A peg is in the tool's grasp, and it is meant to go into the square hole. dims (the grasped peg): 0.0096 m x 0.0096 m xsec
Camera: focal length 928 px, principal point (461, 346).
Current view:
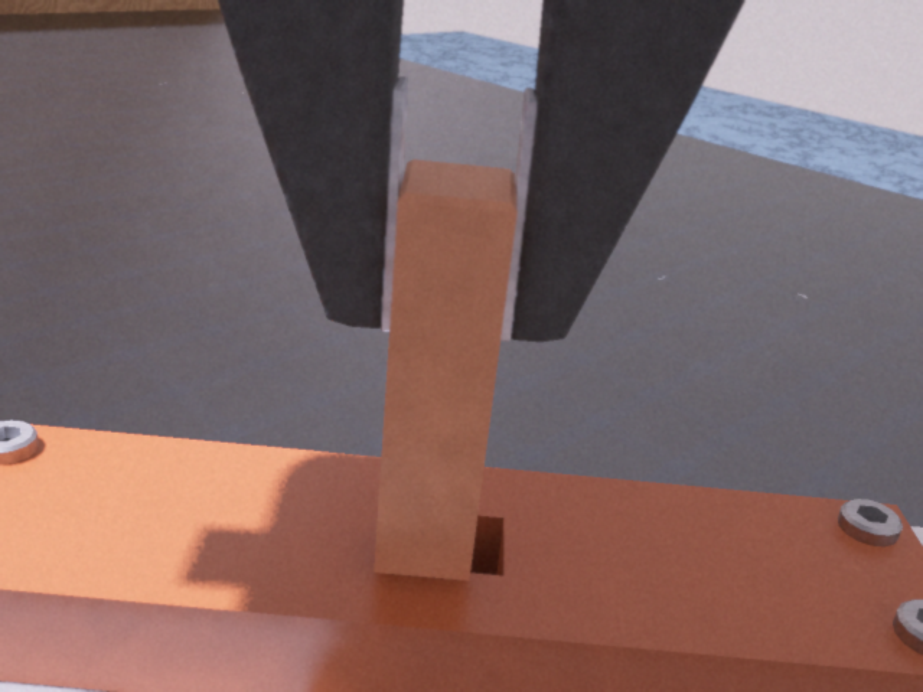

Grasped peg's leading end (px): (424, 548)
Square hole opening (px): (458, 541)
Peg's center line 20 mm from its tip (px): (439, 388)
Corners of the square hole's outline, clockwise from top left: (416, 509), (503, 517), (503, 576), (408, 567)
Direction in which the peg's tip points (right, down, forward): [-0.09, 0.87, 0.49]
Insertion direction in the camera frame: [-0.08, 0.89, 0.44]

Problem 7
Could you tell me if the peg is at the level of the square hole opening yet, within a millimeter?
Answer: Yes
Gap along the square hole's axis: 0.4 mm
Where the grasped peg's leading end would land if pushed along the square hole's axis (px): (423, 551)
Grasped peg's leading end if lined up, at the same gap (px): (458, 538)
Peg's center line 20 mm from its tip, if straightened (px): (437, 382)

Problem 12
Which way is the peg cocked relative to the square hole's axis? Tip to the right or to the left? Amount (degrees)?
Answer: 1° left

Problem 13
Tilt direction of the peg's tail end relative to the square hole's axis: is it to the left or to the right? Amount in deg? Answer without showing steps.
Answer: 1° right

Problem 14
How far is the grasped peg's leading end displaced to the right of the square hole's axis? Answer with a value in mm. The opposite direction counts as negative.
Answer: -3.6

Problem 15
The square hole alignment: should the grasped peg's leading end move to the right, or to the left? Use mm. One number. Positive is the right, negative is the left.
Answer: 3.6

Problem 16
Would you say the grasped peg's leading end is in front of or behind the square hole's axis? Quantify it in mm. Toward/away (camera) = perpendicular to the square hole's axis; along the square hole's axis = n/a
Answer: 2.2 mm in front

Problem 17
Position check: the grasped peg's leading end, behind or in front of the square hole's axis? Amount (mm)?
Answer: 2.2 mm in front

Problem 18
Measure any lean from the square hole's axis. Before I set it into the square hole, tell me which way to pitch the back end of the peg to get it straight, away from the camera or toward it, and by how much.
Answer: Away from the camera by 3°

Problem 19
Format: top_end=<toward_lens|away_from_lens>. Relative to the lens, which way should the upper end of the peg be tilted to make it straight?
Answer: top_end=away_from_lens
